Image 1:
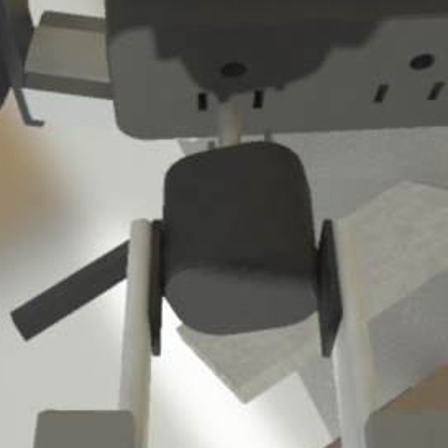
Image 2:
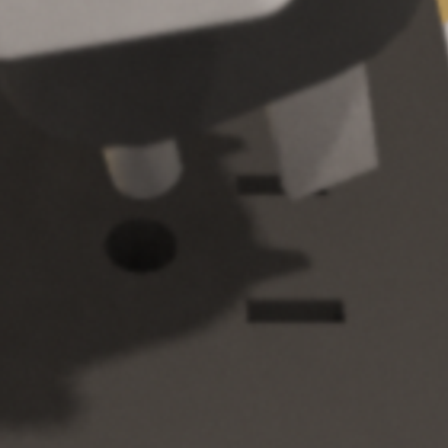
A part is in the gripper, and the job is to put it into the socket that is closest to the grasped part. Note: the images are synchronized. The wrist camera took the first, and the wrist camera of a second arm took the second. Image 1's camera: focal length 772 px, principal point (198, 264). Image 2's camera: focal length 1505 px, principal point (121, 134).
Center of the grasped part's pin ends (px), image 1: (236, 127)
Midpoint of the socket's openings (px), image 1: (232, 86)
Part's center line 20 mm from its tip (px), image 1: (238, 199)
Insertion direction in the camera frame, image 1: [-0.07, -0.92, 0.38]
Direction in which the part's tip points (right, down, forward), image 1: [0.00, -0.82, 0.57]
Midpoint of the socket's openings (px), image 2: (219, 245)
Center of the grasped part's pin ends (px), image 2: (226, 144)
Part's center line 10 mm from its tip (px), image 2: (202, 45)
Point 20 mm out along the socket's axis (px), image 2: (233, 41)
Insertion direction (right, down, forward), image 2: [0.00, 0.72, 0.69]
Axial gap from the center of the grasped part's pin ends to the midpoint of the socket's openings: 10.5 mm
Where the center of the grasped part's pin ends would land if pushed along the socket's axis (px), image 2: (219, 245)
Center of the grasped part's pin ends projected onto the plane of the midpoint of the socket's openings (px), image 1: (232, 86)
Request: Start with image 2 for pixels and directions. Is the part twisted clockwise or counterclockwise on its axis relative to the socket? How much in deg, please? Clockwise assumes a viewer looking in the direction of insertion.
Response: 18° counterclockwise
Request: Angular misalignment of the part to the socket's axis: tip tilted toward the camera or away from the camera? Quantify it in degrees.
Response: 5° away
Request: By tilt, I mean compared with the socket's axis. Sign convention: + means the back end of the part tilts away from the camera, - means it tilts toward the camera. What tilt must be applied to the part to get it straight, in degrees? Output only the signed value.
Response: +5
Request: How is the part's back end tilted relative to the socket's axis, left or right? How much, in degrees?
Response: 12° left
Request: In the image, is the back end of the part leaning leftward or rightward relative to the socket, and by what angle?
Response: Leftward, 12°
